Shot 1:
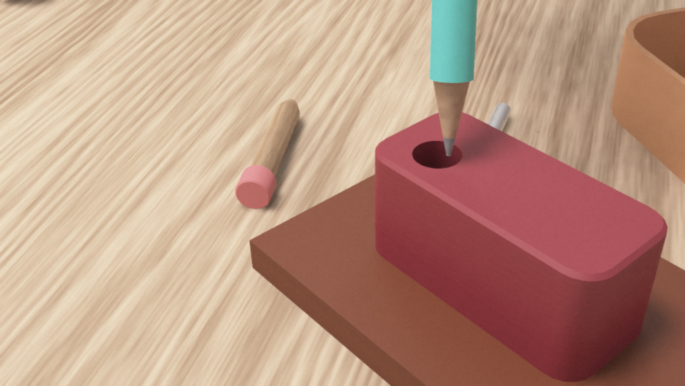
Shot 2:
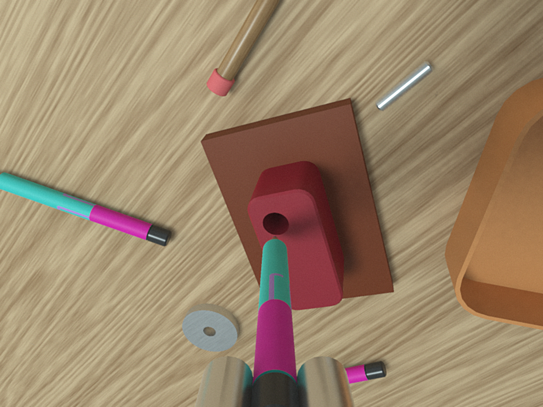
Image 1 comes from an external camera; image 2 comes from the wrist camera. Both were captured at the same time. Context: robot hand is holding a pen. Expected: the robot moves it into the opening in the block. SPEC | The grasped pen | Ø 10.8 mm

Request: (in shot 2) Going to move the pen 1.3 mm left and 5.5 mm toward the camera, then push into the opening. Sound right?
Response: No. Tilt the pen's rear end 5° left and 18° away from the camera, pivoting on its leading end. Then make that move, and guide it straight in.
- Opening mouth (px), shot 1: [437, 154]
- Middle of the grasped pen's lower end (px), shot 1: [448, 155]
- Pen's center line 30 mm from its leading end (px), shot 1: [453, 35]
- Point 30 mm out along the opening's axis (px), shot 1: [442, 49]
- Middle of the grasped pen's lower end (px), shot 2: [274, 237]
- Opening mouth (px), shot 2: [275, 223]
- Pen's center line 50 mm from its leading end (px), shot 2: [274, 277]
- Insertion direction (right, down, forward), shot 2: [0.15, -0.50, 0.85]
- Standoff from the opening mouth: 3.0 mm
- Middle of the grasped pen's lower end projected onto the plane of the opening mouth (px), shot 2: [275, 233]
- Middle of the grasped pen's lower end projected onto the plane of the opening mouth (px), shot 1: [448, 165]
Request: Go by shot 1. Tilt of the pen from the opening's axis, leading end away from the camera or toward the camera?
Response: Toward
